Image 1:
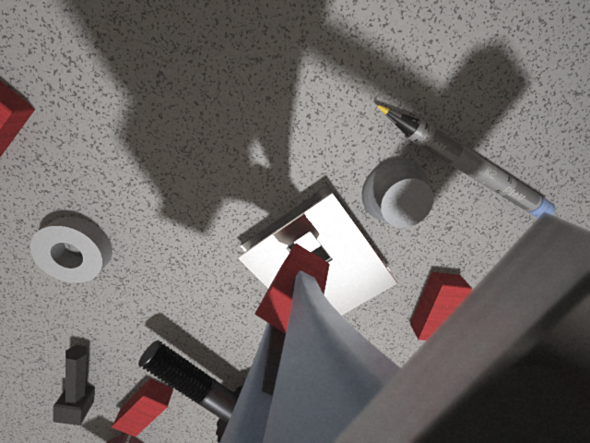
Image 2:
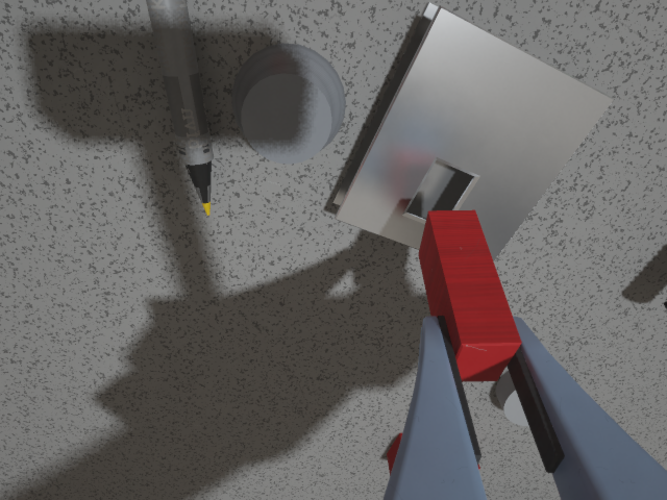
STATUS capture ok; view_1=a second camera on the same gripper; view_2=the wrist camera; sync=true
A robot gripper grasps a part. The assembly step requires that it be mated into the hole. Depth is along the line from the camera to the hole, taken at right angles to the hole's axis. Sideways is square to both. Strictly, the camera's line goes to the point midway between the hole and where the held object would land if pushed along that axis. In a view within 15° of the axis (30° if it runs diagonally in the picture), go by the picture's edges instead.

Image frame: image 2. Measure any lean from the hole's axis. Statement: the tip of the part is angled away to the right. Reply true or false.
true

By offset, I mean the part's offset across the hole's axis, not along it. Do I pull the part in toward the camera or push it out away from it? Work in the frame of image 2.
Pull it in toward the camera, 3.0 mm.

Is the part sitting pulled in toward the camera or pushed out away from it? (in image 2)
Pushed out away from the camera, 3.0 mm.

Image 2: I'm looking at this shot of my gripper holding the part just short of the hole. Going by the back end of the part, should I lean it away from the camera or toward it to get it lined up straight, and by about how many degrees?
Toward the camera, 13°

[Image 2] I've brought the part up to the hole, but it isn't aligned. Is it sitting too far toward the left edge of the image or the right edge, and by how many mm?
The left edge, 3.9 mm

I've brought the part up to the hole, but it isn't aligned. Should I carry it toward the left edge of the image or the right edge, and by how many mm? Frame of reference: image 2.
The right edge, 3.9 mm

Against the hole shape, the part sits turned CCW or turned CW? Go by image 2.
CCW
